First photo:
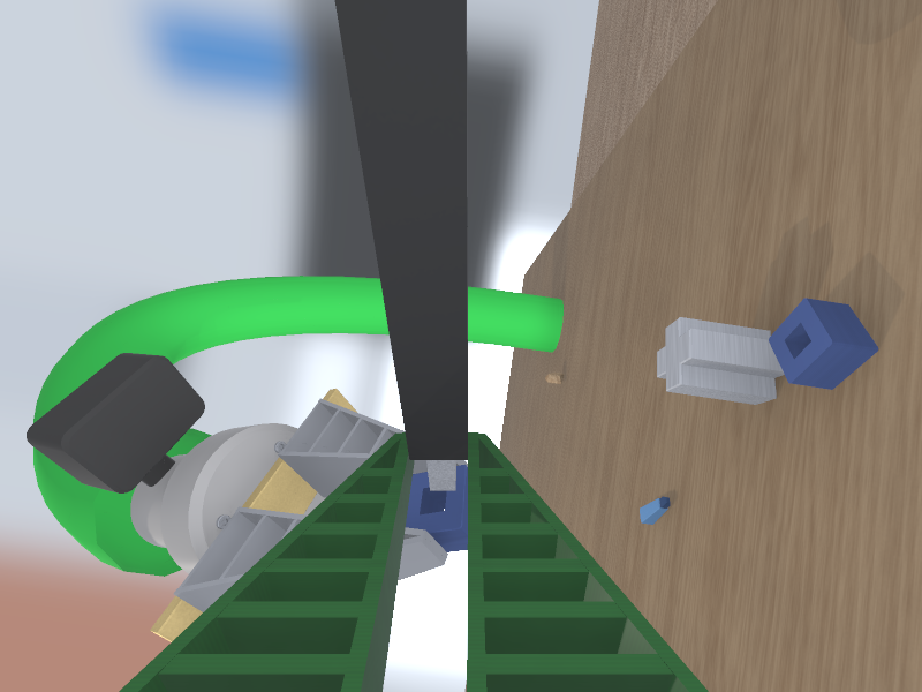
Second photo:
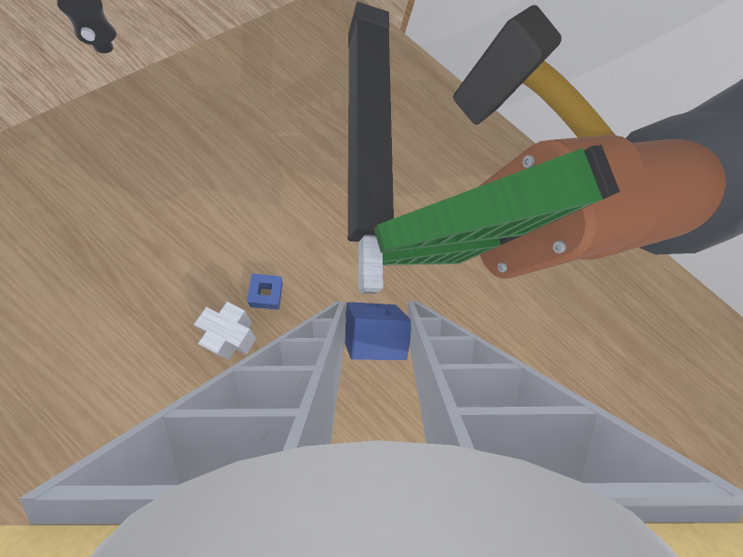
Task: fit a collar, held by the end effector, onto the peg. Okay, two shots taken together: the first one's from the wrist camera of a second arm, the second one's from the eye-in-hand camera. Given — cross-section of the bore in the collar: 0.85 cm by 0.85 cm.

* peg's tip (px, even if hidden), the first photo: (443, 481)
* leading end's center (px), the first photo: (433, 499)
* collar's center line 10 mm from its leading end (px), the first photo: (448, 513)
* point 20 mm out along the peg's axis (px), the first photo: (446, 514)
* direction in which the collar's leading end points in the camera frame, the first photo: [-0.42, -0.66, -0.62]
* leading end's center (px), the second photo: (378, 311)
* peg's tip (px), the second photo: (370, 292)
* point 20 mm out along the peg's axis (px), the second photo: (370, 347)
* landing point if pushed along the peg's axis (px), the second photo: (377, 291)
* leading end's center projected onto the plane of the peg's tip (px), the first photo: (432, 487)
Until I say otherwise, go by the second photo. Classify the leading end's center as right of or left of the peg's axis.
right
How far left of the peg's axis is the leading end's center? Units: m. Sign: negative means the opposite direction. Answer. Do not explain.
-0.0027
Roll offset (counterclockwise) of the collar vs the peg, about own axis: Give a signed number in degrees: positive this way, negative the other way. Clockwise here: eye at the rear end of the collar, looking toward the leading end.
+4
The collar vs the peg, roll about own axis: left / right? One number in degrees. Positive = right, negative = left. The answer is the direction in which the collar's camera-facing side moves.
-4
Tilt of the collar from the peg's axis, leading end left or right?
right
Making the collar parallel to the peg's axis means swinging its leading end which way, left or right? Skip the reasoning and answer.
left
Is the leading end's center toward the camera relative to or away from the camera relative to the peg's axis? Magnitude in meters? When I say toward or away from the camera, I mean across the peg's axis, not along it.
0.0025 m toward
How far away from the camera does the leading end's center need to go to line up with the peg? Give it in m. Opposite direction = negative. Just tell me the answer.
+0.0025
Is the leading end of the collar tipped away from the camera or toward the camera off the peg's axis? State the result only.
toward
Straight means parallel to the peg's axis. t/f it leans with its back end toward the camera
false
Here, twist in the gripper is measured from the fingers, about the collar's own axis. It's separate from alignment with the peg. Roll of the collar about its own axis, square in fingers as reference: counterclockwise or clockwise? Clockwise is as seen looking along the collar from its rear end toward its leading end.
clockwise
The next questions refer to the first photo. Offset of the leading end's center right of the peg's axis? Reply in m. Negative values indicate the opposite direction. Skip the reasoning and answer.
-0.0034
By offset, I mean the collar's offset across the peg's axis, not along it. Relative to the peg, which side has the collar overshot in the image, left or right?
Left
